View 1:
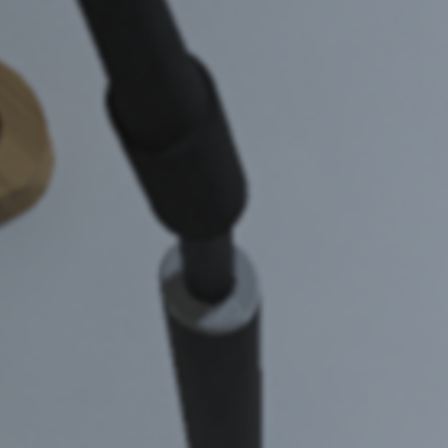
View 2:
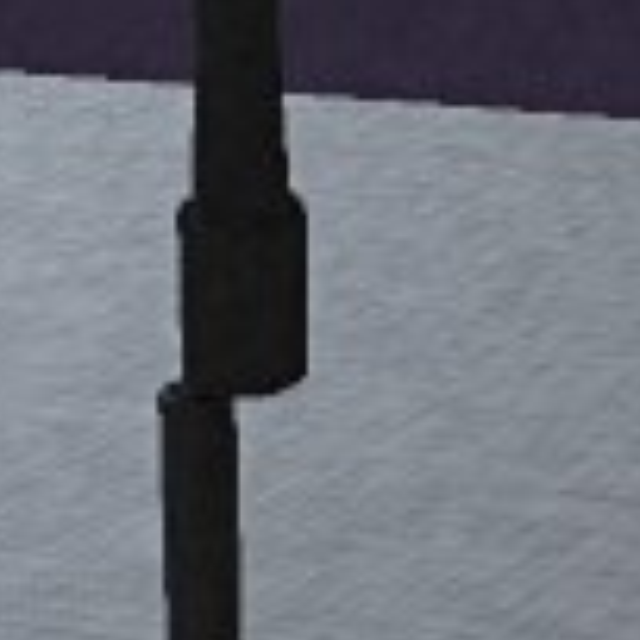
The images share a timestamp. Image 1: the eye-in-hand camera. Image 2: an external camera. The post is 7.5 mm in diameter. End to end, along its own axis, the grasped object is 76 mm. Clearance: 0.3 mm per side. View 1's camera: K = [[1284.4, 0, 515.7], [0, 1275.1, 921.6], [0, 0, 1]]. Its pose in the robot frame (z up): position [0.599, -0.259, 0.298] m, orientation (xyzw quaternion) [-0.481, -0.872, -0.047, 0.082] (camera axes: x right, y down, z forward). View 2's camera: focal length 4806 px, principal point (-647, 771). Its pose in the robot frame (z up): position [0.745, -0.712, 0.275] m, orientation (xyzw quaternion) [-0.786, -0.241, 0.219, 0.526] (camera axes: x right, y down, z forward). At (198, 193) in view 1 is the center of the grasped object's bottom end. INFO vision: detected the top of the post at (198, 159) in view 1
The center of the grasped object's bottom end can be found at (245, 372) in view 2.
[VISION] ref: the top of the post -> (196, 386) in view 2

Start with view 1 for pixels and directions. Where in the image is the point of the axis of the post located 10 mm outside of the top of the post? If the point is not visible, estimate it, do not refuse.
(193, 107)

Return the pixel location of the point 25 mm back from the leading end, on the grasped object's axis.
(141, 49)

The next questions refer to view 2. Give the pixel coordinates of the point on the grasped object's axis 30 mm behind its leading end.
(237, 84)

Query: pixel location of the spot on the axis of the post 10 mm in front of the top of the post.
(193, 286)

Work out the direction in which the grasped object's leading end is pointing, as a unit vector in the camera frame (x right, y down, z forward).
[0.12, 0.86, 0.50]

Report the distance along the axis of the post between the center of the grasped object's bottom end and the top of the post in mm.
1.1 mm

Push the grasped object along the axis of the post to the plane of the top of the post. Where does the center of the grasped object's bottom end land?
(245, 383)

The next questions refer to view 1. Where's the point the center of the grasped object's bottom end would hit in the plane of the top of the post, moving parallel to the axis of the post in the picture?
(199, 198)

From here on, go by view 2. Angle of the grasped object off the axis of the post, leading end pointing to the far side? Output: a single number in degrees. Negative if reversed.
10

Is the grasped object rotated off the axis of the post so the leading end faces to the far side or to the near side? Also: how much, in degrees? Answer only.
far side, 10°

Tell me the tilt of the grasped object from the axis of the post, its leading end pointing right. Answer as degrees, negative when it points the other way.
0

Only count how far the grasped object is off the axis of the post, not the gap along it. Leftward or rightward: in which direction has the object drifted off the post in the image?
Rightward

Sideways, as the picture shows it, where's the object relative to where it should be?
Too far right

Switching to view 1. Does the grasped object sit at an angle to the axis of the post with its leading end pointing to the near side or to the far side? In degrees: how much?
near side, 1°
